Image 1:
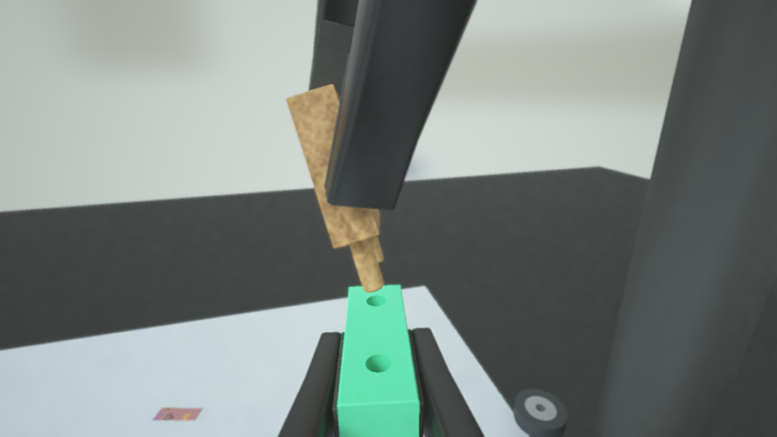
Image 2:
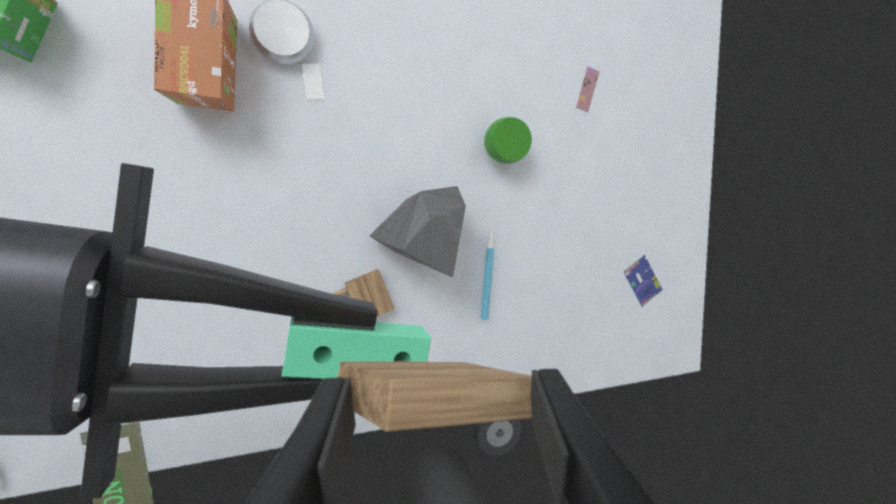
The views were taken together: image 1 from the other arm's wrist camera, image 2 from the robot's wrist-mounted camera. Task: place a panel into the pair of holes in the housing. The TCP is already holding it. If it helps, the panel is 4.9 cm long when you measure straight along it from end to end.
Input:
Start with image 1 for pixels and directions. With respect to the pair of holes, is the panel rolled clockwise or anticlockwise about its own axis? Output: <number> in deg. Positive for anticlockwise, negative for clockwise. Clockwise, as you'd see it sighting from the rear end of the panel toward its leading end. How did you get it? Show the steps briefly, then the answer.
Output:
Across its leading end, its midline runs from (367, 276) to (384, 271)
Matched to the pair of holes, that would run from (367, 276) to (384, 271)
So it's rolled about 0°
Answer: 0
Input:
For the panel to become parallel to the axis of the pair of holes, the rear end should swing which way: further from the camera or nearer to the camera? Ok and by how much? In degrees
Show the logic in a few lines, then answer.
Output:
If it were straight, the panel would be seen about 62° from end-on
It's seen about 76° from end-on
Its rear end leans 76 - 62 = 14° further from the camera, so its leading end points nearer to the camera
Answer: 14° nearer
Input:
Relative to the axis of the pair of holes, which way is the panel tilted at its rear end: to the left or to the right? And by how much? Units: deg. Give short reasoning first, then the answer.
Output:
Leading end at (375, 274)
30 mm back along its center line: (345, 174)
If it were straight, that would be at (372, 173)
The difference has a component of 28.9 px to the left
At about 3.67 px/mm, that's 28.9 / 3.67 = 7.9 mm
Its rear end leans asin(7.9 / 30) = 15° that way, so its leading end points to the right
Answer: 15° left
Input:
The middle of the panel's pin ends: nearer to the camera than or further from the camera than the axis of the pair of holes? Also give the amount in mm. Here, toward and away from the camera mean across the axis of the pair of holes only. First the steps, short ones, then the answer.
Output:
Image 1: leading end at (375, 274), pair of holes at (377, 328)
Image 2: leading end at (386, 373), pair of holes at (363, 357)
Let g be the gap along the axis, d the offset away from image 1's camera, and s the offset to the right in image 1
s ≈ 0.0 mm
In image 1 it looks 15.1 mm out along the axis: 0.81 g + 0.59 d = 15.1
In image 2 it looks 5.8 mm across the axis (right is positive): 0.91 d - 0.41 s = 5.8
Solving: g = 14.0 mm, d = 6.4 mm
Answer: 6.4 mm further
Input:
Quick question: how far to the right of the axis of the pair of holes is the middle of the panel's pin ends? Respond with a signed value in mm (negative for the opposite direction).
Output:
0.0
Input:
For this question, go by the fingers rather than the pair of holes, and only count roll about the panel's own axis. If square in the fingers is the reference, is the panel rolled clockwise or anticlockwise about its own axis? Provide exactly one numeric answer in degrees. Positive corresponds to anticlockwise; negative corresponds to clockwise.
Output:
-6
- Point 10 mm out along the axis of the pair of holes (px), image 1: (376, 297)
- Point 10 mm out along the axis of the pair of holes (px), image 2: (366, 368)
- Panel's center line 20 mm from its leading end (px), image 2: (414, 382)
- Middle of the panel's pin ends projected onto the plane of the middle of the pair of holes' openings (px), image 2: (381, 358)
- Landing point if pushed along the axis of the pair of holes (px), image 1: (376, 315)
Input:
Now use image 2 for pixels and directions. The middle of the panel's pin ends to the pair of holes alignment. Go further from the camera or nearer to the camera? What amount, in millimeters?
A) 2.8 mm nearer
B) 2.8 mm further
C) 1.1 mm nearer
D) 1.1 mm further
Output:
A
